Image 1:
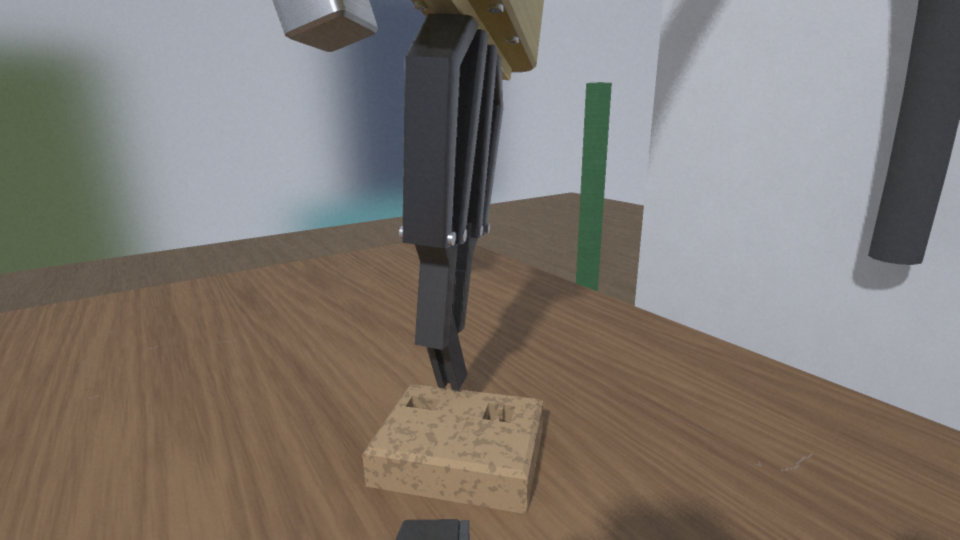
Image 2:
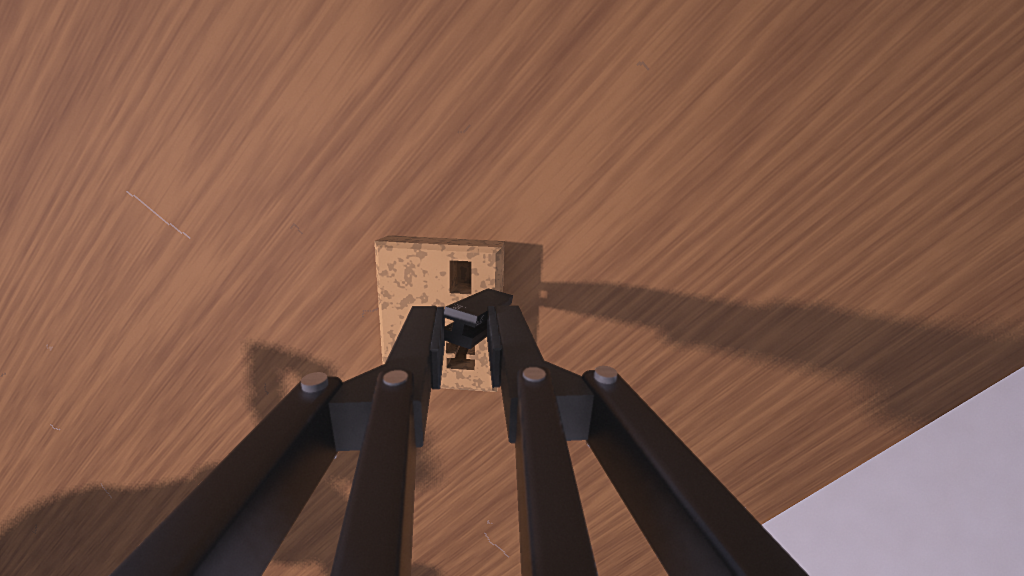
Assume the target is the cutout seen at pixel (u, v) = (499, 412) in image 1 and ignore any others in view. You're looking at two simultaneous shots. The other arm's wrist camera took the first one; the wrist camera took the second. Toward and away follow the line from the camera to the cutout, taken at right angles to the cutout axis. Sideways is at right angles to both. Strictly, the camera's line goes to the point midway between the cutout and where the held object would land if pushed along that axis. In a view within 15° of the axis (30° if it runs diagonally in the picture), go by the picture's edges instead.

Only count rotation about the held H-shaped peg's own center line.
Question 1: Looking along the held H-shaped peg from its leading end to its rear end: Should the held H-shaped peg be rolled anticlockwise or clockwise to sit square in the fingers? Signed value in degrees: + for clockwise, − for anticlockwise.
+12
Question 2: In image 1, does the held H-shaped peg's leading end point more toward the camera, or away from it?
Away
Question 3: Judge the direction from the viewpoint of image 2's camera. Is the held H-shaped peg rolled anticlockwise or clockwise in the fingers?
Clockwise
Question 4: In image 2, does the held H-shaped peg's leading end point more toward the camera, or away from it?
Away
